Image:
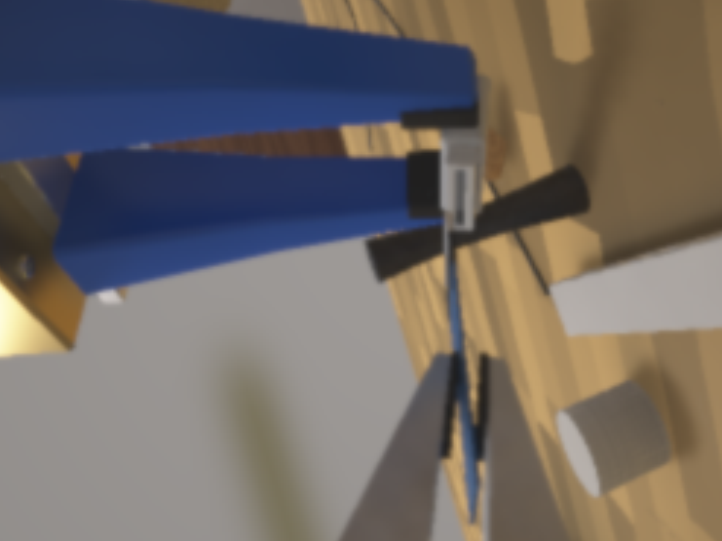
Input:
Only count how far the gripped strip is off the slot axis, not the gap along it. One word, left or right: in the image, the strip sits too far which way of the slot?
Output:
left
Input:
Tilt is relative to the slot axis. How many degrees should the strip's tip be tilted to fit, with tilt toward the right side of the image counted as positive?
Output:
10°
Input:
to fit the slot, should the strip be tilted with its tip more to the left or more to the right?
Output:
right
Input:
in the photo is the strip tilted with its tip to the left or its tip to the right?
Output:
left
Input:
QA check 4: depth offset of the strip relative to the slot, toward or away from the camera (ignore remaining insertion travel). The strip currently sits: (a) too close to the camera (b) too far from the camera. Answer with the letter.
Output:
a
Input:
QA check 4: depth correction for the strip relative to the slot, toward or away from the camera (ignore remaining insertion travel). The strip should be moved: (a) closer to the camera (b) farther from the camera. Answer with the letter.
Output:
b
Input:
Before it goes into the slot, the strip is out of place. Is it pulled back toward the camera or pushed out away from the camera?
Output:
Pulled back
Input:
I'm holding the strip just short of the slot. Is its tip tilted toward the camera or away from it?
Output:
Away from the camera.
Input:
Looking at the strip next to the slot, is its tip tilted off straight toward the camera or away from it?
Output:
Its tip is tilted off away from the camera.
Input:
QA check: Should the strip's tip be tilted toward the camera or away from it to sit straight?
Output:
The tip should be tilted 4° toward the camera.
